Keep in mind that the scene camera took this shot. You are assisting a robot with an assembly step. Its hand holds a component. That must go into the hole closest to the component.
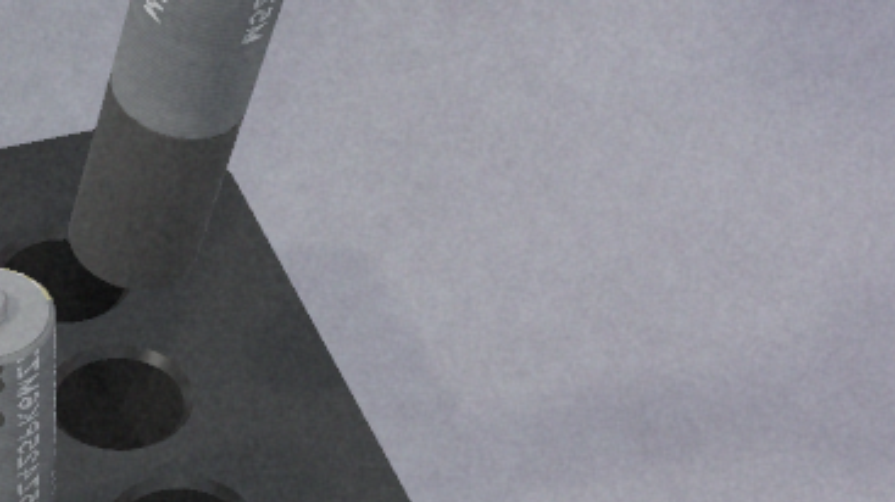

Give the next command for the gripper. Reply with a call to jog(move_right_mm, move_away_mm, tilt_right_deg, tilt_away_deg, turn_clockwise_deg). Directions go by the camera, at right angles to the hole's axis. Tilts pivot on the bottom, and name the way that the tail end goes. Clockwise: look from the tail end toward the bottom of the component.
jog(-0.6, 1.2, -10, 5, 0)
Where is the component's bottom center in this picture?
(131, 243)
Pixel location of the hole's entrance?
(119, 396)
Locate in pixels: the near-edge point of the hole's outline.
(117, 443)
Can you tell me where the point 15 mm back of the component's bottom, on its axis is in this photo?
(173, 108)
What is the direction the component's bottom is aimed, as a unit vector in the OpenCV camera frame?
[-0.16, 0.55, 0.82]
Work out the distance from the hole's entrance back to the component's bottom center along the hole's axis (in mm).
18.3
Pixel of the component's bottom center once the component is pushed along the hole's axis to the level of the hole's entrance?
(126, 406)
